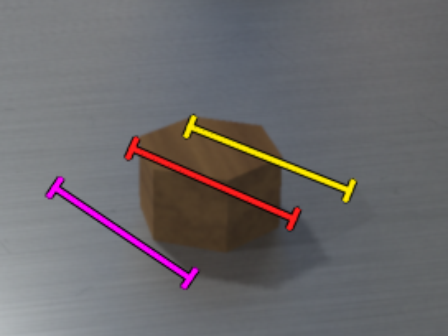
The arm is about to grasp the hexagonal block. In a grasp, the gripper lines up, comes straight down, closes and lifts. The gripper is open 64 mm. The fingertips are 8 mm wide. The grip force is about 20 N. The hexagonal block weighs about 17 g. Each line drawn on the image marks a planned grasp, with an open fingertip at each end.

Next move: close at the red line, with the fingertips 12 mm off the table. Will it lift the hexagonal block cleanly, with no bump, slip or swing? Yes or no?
Yes
